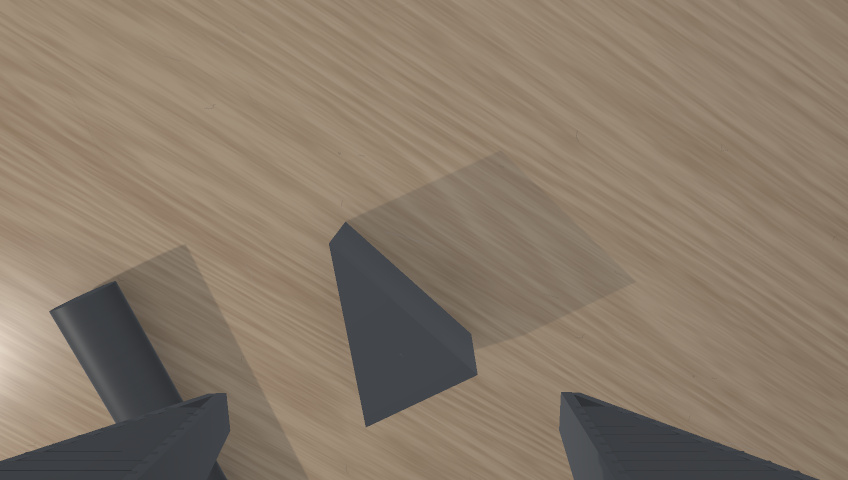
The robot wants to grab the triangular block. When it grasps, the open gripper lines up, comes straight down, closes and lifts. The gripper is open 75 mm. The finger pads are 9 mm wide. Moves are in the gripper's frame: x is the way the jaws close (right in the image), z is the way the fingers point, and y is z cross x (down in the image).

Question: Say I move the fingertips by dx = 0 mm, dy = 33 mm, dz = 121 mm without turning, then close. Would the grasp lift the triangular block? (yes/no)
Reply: yes

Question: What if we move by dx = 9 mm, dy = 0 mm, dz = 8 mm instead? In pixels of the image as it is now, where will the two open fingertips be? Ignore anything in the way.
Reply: (276, 394) and (589, 393)
